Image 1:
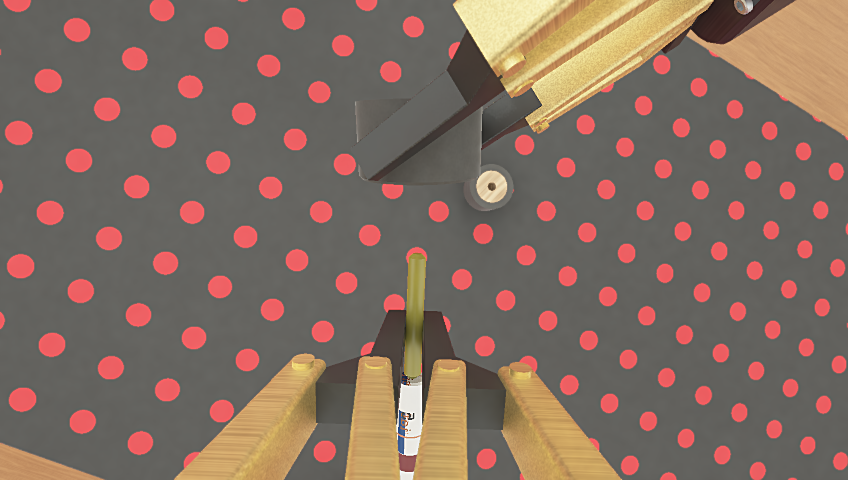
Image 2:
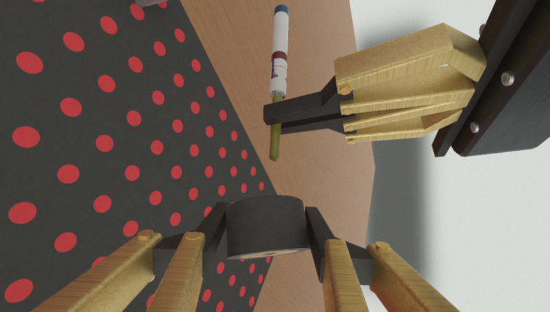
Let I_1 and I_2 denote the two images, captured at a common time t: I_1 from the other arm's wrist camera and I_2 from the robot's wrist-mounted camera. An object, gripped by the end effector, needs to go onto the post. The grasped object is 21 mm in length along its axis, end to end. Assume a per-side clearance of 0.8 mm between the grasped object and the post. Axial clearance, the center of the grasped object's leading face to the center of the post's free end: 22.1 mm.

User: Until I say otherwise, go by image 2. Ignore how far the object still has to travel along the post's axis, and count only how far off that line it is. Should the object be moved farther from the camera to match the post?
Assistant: No
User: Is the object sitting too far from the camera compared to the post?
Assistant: Yes
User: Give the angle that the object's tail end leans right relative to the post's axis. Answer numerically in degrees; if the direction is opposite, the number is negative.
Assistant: 9
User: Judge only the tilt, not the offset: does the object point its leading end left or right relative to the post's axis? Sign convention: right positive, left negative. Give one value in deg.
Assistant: -9
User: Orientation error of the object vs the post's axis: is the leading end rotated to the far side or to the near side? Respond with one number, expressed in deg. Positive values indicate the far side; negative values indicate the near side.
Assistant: 0
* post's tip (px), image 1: (417, 253)
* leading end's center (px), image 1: (419, 176)
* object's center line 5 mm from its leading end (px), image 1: (419, 159)
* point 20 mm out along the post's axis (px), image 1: (420, 183)
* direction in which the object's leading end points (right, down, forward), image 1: [0.01, 0.96, 0.28]
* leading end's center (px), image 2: (264, 205)
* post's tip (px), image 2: (274, 160)
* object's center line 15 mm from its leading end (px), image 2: (267, 240)
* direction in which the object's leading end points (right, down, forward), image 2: [-0.11, -0.91, 0.41]
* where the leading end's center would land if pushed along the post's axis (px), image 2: (267, 161)
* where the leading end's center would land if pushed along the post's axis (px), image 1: (416, 251)
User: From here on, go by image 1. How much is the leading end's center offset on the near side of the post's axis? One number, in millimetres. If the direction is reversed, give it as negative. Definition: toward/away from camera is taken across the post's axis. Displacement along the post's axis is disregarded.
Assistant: -3.7
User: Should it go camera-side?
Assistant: Yes.
